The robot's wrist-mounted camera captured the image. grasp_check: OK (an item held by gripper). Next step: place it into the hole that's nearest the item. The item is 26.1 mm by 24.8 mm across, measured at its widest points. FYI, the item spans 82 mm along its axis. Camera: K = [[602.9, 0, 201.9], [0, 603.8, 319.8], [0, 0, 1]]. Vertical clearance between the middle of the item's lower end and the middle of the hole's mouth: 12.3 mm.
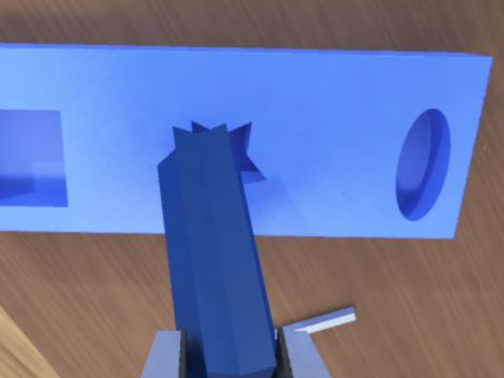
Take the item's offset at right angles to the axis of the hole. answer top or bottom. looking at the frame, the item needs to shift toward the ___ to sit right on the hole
bottom
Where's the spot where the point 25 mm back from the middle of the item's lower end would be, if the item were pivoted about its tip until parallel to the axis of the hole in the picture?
(197, 171)
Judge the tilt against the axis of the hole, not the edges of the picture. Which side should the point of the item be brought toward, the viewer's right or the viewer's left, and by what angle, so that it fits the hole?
The viewer's right, 6.9°
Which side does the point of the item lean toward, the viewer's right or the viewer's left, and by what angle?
The viewer's left, 6.9°
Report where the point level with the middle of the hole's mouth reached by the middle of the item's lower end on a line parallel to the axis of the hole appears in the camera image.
(198, 145)
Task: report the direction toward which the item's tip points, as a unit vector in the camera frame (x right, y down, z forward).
[-0.12, -0.85, 0.52]
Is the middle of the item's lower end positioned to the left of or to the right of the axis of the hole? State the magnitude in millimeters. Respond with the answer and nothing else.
Left, 7.4 mm
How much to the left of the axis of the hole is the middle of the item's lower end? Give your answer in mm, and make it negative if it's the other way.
7.4
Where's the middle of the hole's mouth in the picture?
(220, 163)
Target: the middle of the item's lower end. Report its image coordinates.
(198, 152)
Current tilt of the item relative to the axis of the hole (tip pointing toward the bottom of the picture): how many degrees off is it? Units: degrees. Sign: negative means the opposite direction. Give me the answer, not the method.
-31.2
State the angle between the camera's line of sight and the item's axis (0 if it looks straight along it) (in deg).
43.3°
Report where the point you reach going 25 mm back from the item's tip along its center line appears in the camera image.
(208, 212)
